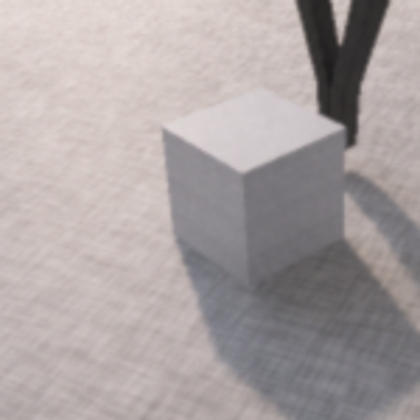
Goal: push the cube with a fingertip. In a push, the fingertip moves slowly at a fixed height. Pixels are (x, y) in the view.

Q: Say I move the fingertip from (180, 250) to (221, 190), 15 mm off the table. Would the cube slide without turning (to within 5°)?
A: No

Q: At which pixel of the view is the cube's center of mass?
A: (255, 182)

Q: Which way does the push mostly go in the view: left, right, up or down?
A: up
